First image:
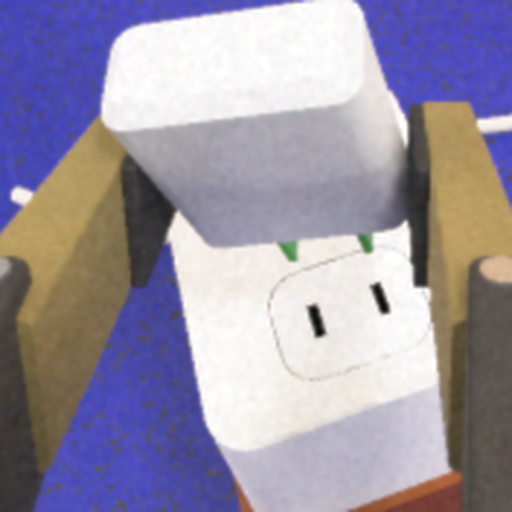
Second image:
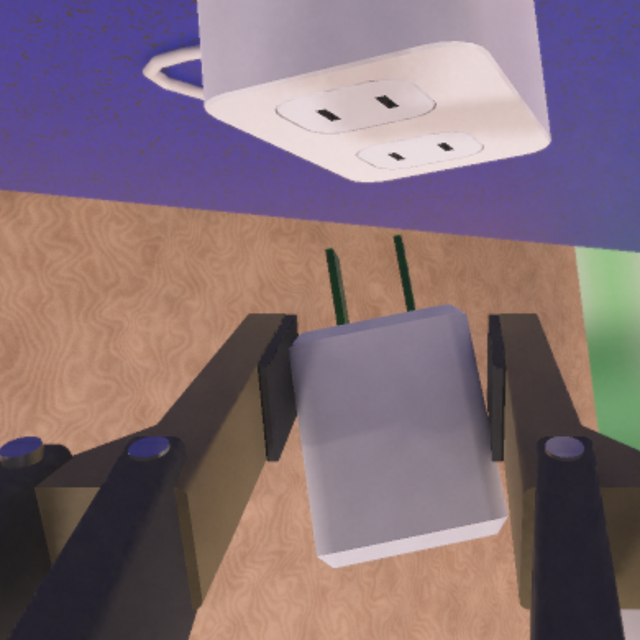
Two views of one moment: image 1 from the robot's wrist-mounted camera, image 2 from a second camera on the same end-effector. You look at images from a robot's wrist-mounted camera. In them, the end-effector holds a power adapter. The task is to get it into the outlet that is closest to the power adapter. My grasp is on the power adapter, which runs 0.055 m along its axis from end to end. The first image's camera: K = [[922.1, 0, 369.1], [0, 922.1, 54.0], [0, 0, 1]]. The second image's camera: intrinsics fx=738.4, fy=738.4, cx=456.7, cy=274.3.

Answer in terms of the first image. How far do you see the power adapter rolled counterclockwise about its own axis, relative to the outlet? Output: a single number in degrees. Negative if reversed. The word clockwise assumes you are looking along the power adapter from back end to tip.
-18
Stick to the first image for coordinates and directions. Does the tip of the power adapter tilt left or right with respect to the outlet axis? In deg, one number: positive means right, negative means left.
7
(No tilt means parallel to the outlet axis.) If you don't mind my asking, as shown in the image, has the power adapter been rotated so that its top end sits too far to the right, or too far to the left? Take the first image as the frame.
Its top end sits 7° too far to the left.
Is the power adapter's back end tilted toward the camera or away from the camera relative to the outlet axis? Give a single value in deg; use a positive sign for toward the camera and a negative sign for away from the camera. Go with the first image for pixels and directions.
8
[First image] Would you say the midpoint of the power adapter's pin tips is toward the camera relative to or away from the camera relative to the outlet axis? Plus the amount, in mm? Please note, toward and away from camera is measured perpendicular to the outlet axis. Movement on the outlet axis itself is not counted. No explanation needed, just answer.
3.0 mm toward
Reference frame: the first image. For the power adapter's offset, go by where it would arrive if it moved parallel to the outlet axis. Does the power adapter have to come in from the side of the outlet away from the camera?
No
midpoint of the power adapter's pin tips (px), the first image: [331, 240]
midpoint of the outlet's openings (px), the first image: [348, 309]
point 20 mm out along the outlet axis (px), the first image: [334, 251]
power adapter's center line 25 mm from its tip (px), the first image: [291, 169]
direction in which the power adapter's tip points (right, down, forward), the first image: [0.19, 0.57, 0.80]
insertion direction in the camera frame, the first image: [0.11, 0.70, 0.71]
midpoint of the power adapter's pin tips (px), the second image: [365, 245]
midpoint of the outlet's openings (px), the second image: [357, 108]
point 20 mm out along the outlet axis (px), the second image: [366, 208]
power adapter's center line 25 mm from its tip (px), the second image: [387, 376]
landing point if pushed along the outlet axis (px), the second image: [352, 103]
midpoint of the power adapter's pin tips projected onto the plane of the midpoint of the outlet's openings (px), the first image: [352, 323]
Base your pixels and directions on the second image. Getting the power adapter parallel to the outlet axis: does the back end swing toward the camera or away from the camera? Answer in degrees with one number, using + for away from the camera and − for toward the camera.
10
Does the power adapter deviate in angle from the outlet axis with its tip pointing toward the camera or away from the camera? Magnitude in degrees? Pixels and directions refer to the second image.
10 degrees away
